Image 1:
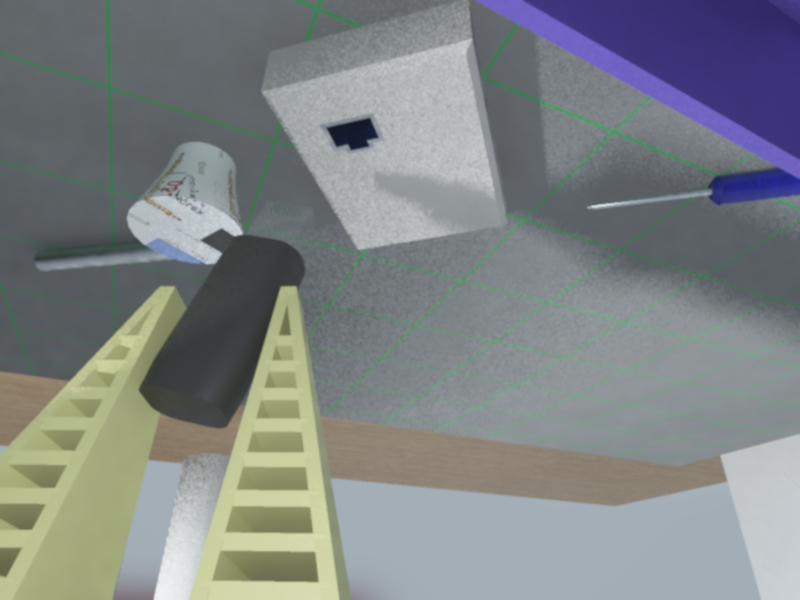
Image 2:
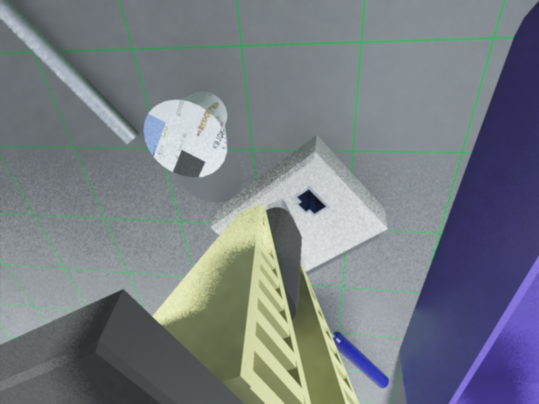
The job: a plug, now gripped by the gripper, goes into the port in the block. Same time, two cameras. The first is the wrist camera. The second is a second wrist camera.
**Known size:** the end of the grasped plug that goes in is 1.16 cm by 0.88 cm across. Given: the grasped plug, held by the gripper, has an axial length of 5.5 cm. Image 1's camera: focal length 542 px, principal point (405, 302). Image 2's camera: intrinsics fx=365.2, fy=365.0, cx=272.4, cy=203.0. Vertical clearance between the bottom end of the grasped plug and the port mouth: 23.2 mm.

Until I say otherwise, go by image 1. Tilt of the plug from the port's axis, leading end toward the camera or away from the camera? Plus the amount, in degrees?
away, 6.8 degrees
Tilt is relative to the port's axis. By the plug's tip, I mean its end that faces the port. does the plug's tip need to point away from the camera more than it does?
no
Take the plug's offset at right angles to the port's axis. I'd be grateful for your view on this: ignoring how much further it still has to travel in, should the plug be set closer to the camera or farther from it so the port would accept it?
closer
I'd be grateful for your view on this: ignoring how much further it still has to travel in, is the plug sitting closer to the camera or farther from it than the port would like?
farther
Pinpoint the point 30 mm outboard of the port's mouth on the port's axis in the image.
(345, 224)
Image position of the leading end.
(292, 214)
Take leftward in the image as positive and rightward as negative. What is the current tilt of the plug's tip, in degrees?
-15.0°
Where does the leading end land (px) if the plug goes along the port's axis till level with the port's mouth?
(302, 145)
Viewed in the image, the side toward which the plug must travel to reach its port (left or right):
Right
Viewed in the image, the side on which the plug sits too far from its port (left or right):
Left
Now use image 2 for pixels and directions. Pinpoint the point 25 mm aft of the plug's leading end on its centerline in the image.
(276, 244)
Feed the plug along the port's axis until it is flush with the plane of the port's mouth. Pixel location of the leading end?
(288, 180)
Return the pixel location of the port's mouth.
(311, 201)
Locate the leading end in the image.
(282, 214)
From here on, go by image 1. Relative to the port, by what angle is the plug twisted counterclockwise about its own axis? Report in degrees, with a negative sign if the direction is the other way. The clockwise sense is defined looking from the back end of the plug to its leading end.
-14.6
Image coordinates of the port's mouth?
(352, 132)
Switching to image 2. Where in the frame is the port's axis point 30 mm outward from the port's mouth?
(307, 248)
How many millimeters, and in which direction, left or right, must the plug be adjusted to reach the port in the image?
11.2 mm, right
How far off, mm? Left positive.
11.2 mm
